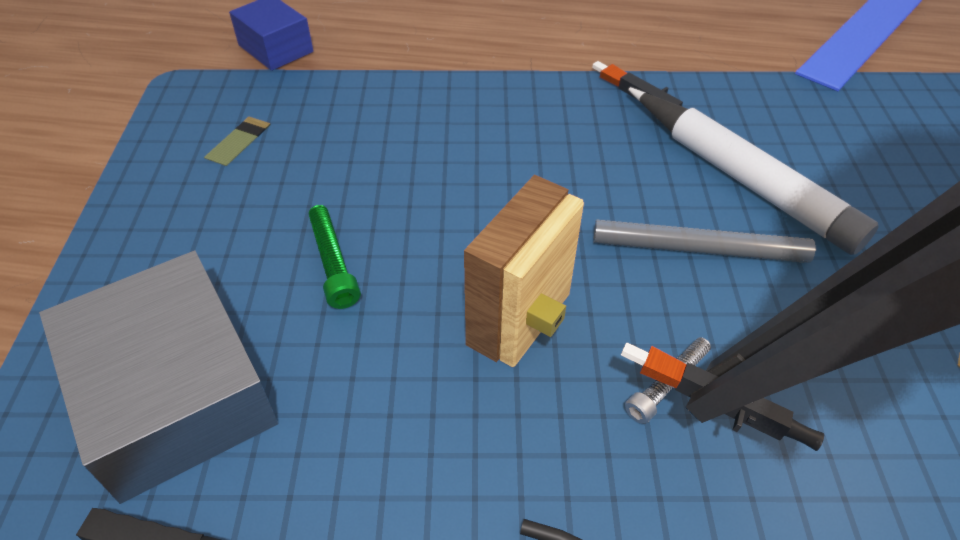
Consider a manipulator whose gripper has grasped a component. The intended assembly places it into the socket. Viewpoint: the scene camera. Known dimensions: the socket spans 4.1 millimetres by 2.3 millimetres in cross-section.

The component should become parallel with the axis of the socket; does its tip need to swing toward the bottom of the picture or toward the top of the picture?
up
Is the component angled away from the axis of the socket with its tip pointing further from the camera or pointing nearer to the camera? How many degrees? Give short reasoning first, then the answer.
If it were straight, the component would be seen about 82° from end-on
It's seen about 92° from end-on
Its rear end leans 92 - 82 = 10° further from the camera, so its tip points nearer to the camera
Final answer: nearer, 10°
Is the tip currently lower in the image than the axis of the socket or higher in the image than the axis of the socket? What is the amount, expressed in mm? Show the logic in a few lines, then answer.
Tip at (623, 348), socket at (558, 321)
Gap along the axis ≈ 22.6 mm
Pushed straight in, it lands at (558, 315)
Its miss has a component of 5.5 px toward the top of the picture
Scale that way ≈ 3.15 px/mm
Offset = 5.5 / 3.15 = 1.7 mm
Final answer: higher, 1.7 mm
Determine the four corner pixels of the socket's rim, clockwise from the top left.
(561, 315), (561, 319), (554, 327), (555, 323)
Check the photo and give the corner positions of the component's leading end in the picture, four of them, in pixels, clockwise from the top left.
(626, 342), (623, 350), (620, 355), (624, 346)
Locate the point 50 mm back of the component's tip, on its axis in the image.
(783, 424)
